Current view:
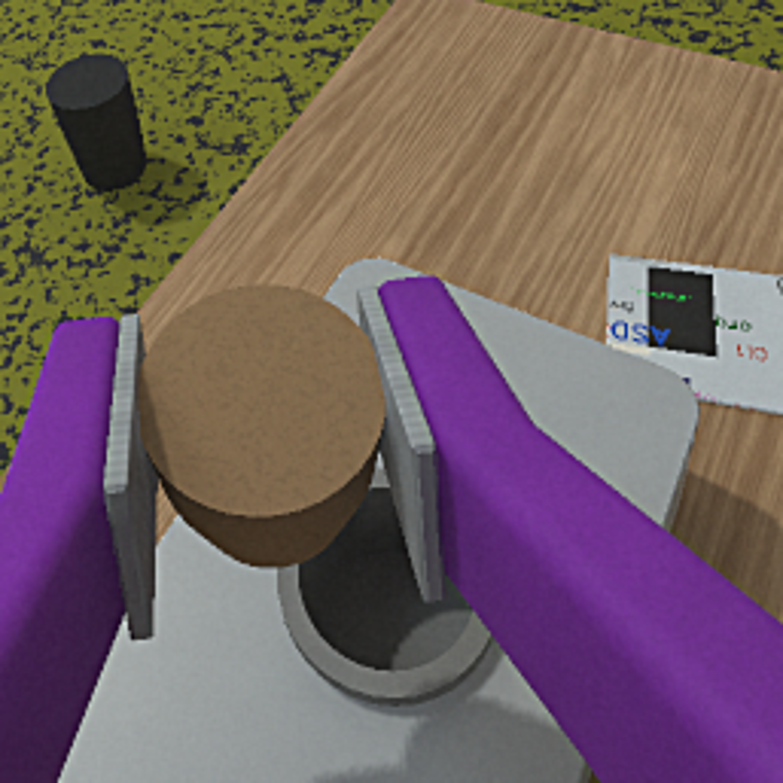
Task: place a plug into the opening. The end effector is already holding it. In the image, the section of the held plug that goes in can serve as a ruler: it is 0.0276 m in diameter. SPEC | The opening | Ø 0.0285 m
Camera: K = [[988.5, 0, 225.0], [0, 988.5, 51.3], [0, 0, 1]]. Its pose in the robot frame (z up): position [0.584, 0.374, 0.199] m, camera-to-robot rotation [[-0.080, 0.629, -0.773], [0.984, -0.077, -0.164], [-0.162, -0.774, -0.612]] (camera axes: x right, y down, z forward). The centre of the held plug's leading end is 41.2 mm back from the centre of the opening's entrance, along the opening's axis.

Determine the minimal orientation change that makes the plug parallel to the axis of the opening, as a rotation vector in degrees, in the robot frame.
[5, -3, 0]
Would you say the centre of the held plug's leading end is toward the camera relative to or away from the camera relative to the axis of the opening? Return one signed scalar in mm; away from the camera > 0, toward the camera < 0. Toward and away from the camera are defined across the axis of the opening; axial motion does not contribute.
-4.2
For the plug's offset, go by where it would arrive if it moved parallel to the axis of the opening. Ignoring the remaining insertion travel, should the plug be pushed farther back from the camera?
Yes.
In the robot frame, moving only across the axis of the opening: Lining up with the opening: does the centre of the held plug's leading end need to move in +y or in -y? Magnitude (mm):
+y, 12.9 mm
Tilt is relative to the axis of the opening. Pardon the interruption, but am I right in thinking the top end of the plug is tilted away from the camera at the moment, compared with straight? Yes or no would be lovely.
No
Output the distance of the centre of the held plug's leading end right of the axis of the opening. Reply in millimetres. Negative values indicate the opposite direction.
-13.9
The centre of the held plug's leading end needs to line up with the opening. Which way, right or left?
right
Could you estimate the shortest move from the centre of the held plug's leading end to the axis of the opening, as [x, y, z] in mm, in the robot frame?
[-6.7, 12.9, 0.0]
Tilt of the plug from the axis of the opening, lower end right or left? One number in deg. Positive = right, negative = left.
-4
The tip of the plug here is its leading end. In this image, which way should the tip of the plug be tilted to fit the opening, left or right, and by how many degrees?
Right, 4 degrees
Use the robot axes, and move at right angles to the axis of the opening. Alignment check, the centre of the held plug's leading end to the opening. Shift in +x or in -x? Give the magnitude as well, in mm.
-x, 6.7 mm
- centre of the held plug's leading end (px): (271, 484)
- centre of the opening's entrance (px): (386, 572)
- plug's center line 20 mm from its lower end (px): (261, 407)
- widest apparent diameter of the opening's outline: 187 px
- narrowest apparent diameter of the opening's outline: 175 px
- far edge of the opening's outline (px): (366, 488)
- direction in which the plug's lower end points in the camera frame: [0.09, 0.75, 0.66]
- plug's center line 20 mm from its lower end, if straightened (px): (248, 400)
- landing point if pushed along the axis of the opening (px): (305, 616)
